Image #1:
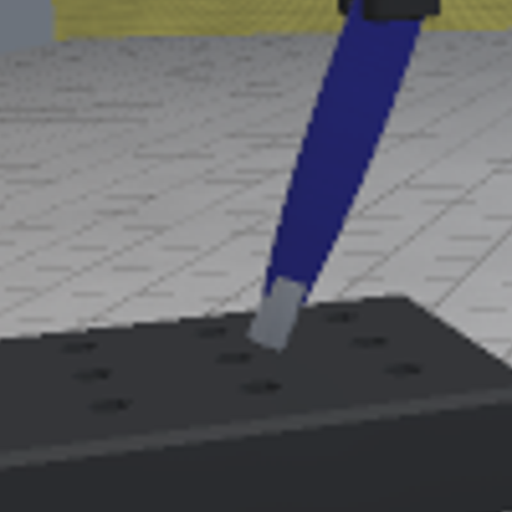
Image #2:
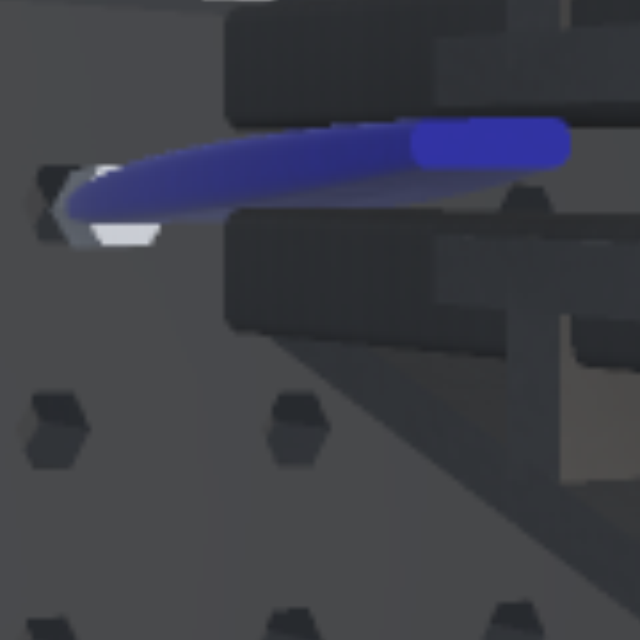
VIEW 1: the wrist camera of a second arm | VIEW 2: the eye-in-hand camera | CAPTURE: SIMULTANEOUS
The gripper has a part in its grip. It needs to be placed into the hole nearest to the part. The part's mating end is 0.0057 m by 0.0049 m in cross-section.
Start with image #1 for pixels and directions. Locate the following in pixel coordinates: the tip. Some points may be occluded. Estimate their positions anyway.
(266, 342)

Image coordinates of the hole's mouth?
(259, 387)

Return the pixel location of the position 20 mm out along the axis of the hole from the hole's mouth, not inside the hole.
(251, 239)

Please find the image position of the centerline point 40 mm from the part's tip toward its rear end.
(370, 60)

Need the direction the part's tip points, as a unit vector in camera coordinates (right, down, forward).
[-0.34, 0.94, 0.04]

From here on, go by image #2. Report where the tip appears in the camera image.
(93, 210)

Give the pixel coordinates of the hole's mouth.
(60, 203)

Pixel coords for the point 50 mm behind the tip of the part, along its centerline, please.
(333, 169)

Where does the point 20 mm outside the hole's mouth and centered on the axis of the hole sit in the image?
(253, 209)

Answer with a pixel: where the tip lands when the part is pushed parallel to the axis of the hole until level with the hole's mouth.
(42, 208)

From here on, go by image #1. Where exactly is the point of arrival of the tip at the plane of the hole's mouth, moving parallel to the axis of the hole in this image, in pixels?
(268, 385)

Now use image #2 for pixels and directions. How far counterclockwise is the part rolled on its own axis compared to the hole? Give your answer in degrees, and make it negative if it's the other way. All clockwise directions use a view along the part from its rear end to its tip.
2

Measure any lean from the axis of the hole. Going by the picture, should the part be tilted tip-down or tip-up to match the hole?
tip-up

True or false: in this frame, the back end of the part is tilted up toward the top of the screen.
True

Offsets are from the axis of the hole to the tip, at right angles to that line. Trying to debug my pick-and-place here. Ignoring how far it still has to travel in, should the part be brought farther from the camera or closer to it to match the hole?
Farther

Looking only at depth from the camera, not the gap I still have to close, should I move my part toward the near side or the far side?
Toward the far side.

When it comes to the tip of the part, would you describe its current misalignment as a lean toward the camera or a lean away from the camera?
Away

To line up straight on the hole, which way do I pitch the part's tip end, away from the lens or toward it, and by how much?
Toward the lens, 23°

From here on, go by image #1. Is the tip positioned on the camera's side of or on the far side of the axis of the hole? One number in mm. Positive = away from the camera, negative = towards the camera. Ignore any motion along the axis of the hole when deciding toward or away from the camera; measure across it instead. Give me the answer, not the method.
1

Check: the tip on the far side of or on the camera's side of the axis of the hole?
Far side

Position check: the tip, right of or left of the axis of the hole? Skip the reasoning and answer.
Right

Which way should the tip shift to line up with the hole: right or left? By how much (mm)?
Left, 1 mm
